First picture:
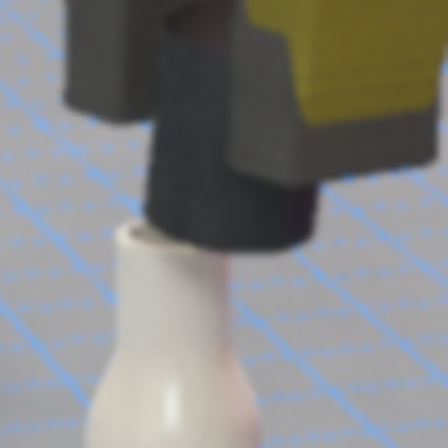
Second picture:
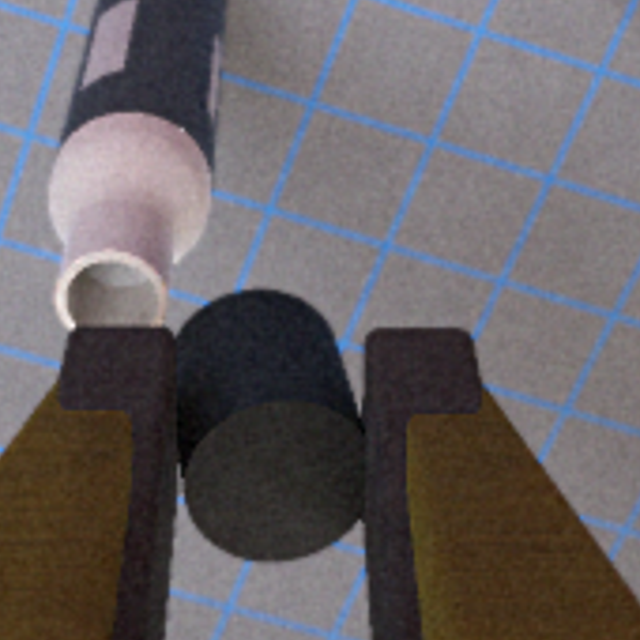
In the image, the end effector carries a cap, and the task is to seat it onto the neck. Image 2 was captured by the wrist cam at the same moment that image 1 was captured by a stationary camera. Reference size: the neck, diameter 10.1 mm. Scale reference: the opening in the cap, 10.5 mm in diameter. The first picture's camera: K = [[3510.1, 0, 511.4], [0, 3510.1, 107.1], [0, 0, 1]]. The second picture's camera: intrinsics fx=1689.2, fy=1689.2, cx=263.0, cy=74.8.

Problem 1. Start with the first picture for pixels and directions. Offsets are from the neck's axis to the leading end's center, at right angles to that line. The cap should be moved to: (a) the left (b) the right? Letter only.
a
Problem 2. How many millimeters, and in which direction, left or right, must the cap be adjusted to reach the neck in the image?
4.8 mm, left
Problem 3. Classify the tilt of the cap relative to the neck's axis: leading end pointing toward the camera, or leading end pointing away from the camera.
away
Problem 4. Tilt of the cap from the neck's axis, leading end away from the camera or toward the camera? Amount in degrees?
5° away
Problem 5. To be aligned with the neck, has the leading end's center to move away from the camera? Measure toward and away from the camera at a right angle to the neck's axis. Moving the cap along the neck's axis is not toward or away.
yes
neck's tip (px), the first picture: (173, 232)
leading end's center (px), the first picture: (228, 223)
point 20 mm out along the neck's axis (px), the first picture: (172, 14)
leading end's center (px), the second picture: (253, 362)
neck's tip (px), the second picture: (111, 301)
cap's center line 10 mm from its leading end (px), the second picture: (267, 427)
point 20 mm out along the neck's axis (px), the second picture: (87, 440)
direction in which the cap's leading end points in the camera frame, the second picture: [-0.12, -0.37, 0.92]
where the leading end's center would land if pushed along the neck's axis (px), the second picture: (254, 334)
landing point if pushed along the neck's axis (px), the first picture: (228, 272)
